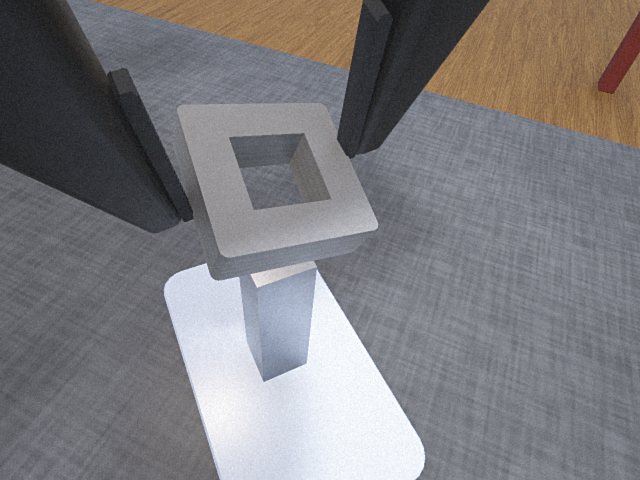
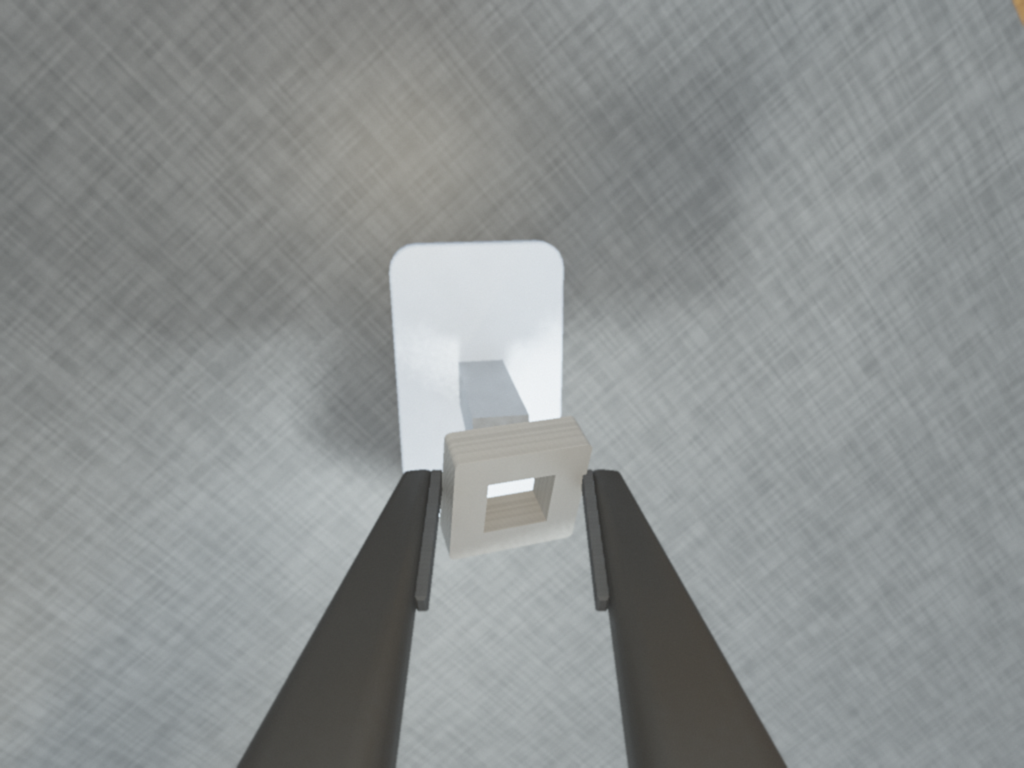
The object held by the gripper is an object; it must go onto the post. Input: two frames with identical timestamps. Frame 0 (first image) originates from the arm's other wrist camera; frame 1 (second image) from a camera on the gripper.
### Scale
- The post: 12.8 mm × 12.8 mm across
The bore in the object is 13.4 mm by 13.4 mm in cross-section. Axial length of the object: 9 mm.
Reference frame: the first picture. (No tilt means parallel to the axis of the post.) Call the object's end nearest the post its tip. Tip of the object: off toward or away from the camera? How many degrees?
Away, 15°

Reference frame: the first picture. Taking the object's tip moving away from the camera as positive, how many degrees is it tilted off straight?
15°

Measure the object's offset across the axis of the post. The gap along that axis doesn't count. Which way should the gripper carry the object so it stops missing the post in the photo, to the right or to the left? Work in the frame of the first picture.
It should carry it to the right.

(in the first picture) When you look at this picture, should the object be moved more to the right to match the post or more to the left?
right

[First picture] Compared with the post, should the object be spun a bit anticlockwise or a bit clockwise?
anticlockwise

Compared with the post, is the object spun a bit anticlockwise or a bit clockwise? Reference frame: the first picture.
clockwise

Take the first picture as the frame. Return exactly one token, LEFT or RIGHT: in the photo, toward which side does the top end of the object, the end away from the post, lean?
RIGHT
